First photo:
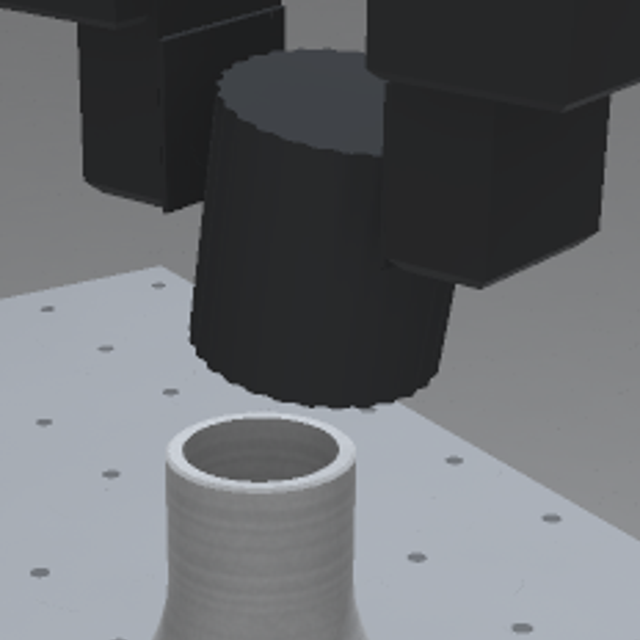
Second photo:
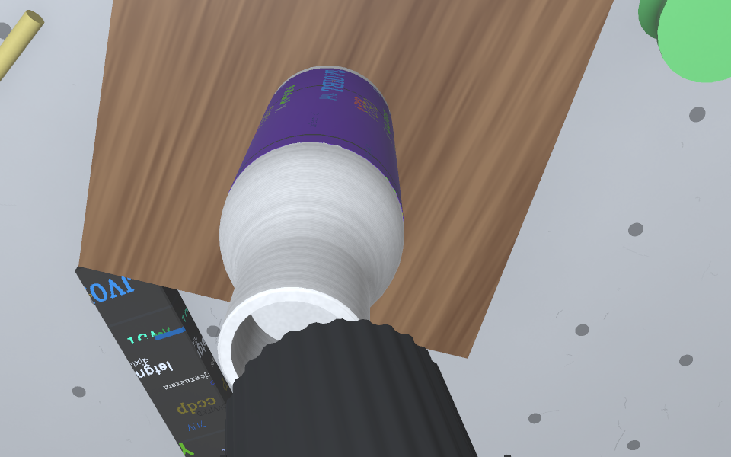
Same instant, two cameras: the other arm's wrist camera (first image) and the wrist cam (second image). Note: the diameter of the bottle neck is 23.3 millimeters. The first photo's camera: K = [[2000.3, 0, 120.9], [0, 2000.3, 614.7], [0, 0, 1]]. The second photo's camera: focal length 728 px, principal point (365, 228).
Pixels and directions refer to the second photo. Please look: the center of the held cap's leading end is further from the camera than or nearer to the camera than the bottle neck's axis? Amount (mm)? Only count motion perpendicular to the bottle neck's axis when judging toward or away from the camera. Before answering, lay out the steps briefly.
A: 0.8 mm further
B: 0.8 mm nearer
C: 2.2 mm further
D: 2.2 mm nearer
The second photo: leading end at (337, 412), bottle neck at (293, 355)
The first photo: leading end at (314, 344), bottle neck at (260, 448)
Let g be the gap along the axis, d the offset away from the second photo's camera, and s the offset to the right in the second photo
s ≈ 7.0 mm
In the second photo it looks 6.6 mm out along the axis: 0.58 g + 0.82 d - 0.04 s = 6.6
In the first photo it looks 12.1 mm out along the axis: 0.91 g - 0.28 d - 0.3 s = 12.1
Solving: g = 14.9 mm, d = -2.2 mm
Answer: D
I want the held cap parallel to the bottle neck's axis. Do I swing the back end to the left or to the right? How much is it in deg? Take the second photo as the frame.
left, 10 degrees
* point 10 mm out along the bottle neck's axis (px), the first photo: (260, 372)
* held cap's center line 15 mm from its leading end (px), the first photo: (332, 226)
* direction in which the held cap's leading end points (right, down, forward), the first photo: [-0.08, 0.80, 0.59]
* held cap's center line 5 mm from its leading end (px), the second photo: (343, 438)
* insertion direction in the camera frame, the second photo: [0.00, -0.42, 0.91]
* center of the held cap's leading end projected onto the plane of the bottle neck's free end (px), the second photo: (341, 348)
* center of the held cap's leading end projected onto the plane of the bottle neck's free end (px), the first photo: (312, 461)
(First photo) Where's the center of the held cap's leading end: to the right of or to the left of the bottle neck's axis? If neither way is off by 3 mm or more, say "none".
right
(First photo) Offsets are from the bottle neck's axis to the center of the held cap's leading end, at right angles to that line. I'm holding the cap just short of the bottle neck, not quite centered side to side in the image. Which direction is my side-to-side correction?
Leftward.
